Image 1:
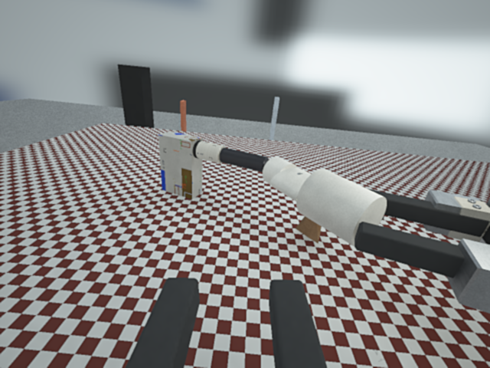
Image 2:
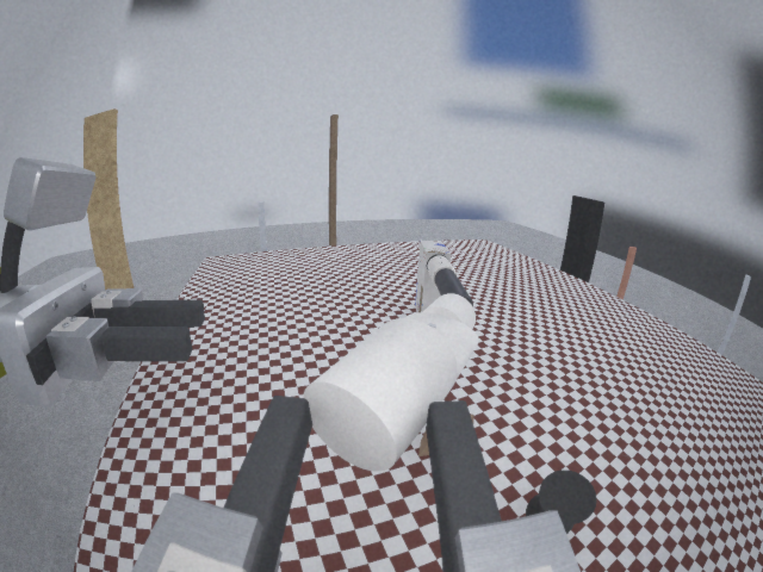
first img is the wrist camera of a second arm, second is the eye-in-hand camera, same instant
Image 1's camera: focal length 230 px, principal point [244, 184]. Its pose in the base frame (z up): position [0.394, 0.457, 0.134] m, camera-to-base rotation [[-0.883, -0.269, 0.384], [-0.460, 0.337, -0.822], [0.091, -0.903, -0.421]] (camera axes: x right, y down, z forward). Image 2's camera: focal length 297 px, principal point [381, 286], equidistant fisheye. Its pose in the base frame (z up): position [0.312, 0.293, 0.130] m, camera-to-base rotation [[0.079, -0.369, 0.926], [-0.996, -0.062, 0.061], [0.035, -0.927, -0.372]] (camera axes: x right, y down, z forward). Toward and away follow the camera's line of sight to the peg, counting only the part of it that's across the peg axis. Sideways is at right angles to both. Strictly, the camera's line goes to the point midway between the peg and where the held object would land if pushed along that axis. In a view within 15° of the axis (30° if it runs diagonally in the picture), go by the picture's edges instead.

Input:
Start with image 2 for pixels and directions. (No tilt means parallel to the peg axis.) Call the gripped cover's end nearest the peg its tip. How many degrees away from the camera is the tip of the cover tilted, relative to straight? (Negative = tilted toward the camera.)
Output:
18°

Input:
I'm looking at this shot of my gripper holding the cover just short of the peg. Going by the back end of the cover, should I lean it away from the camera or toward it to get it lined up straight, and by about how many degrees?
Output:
Away from the camera, 18°

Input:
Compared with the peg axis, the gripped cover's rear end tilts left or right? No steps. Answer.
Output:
left

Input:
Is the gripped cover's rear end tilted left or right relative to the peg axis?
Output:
left

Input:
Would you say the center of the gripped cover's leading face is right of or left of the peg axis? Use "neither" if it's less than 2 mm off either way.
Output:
left

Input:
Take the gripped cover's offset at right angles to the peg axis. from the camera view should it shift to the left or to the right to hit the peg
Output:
to the right

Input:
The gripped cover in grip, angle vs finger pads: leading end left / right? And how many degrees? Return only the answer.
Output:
31° right
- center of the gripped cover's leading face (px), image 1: [273, 169]
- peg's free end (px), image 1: [266, 164]
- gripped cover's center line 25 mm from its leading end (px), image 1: [291, 180]
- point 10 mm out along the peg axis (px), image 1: [276, 167]
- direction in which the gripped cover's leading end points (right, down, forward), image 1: [-0.57, -0.40, 0.72]
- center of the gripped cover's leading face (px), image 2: [453, 315]
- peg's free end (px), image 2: [460, 307]
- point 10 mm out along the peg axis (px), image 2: [464, 315]
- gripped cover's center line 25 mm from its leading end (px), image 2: [436, 335]
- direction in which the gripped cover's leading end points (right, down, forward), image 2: [0.53, -0.30, 0.79]
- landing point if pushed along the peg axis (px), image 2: [450, 308]
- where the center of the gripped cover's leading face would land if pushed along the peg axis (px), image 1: [264, 167]

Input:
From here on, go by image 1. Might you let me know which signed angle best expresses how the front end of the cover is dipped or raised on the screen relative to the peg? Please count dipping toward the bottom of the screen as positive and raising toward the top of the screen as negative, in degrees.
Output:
-11°
